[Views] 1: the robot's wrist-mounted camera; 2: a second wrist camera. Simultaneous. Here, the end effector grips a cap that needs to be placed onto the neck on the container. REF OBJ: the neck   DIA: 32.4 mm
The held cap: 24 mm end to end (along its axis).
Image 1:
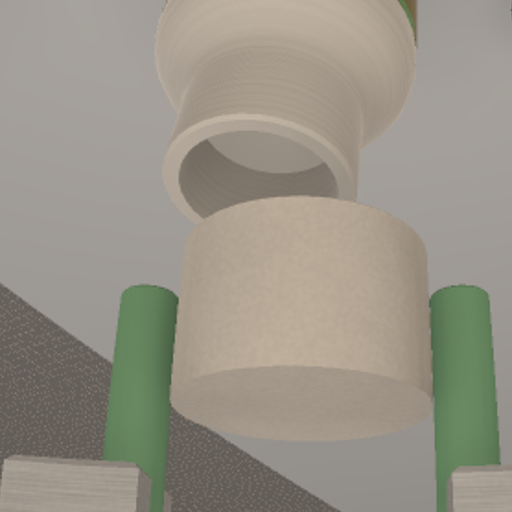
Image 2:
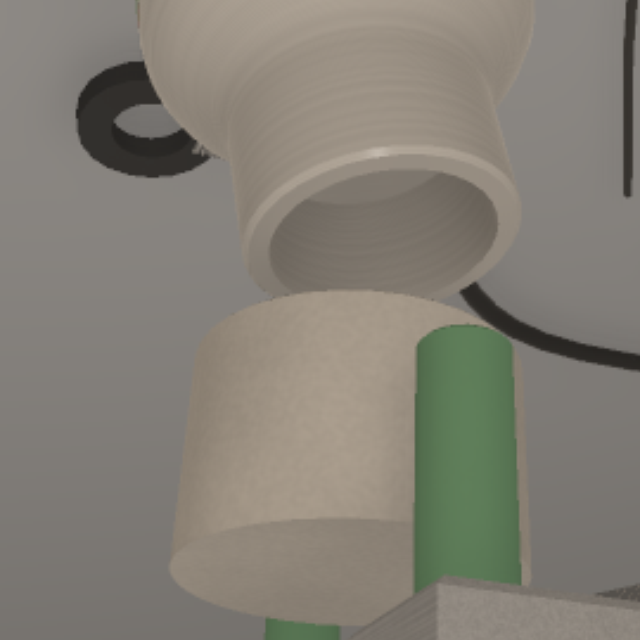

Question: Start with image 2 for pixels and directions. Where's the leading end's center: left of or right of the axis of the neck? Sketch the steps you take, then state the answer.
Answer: Leading end at [360, 375], neck at [385, 244]
Gap along the axis ≈ 12.1 mm
Pushed straight on, it lands at [344, 287]
Its miss has a component of 48.0 px left
Scale that way ≈ 8.53 px/mm
Offset = 48.0 / 8.53 = 5.6 mm
Answer: Left
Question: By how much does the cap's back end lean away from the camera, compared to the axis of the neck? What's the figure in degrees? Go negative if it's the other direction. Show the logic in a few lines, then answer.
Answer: If it were straight, the cap would be seen about 62° from end-on
It's seen about 62° from end-on
Its back end leans 62 - 62 = 0°
Answer: 0
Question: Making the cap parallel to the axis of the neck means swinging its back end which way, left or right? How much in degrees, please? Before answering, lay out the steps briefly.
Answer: Leading end at [360, 375]
20 mm back along its center line: [353, 541]
If it were straight, that would be at [389, 539]
The difference has a component of 35.6 px left
At about 9.42 px/mm, that's 35.6 / 9.42 = 3.8 mm
Its back end leans asin(3.8 / 20) = 11° that way, so its leading end points right
Answer: 11° right
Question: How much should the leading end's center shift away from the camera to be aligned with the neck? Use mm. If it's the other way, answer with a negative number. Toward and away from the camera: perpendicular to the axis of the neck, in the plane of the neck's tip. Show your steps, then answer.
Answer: Image 2: leading end at [360, 375], neck at [385, 244]
Image 1: leading end at [305, 258], neck at [257, 189]
Let g be the gap along the axis, d the offset away from image 2's camera, and s the offset to the right in image 2
s ≈ -5.6 mm
In image 2 it looks 14.0 mm out along the axis: 0.82 g + 0.57 d + 0.02 s = 14.0
In image 1 it looks 9.0 mm out along the axis: 0.75 g - 0.42 d - 0.51 s = 9.0
Solving: g = 12.2 mm, d = 7.2 mm
Answer: -7.2
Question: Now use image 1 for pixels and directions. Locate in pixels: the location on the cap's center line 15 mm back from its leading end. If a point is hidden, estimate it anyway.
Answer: [302, 349]
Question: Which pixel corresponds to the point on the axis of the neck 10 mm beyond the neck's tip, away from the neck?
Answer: [248, 237]
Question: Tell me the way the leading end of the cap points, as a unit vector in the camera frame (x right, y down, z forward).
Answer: [0.00, -0.89, 0.46]
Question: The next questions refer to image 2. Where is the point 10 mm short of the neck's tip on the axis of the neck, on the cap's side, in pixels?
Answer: [400, 318]
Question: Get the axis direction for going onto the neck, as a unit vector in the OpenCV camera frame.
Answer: [-0.19, -0.87, 0.45]
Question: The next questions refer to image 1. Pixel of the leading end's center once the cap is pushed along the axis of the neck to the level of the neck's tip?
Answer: [313, 199]
